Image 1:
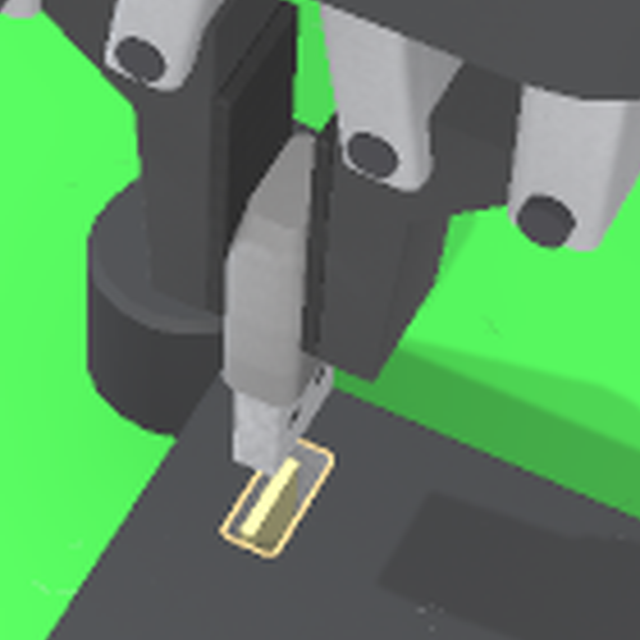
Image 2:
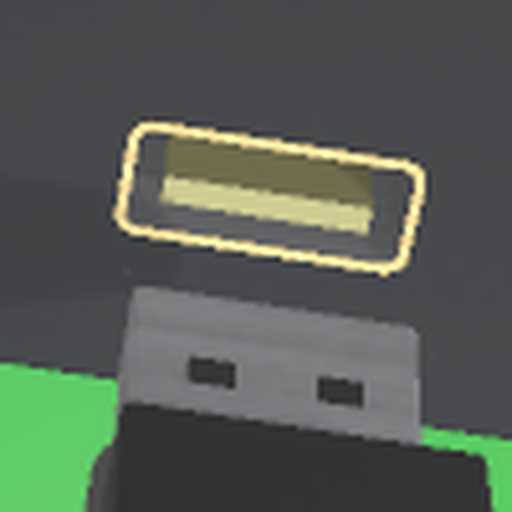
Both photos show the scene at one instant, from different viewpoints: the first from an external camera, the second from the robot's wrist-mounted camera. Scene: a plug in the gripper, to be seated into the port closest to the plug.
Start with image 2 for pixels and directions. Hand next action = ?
It's lined up and straight, so guide it straight in.
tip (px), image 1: [283, 422]
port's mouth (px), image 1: [278, 495]
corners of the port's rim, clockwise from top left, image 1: [284, 436], [332, 457], [272, 554], [223, 533]
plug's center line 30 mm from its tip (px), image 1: [295, 222]
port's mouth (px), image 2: [270, 198]
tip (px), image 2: [267, 346]
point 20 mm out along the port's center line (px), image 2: [265, 463]
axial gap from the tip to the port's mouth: 11.8 mm
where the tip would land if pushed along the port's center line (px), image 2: [269, 198]
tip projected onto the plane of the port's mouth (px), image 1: [278, 495]
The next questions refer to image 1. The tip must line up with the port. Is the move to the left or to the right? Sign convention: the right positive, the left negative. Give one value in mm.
0.0
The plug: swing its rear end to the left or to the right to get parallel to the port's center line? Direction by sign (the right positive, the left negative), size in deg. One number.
0
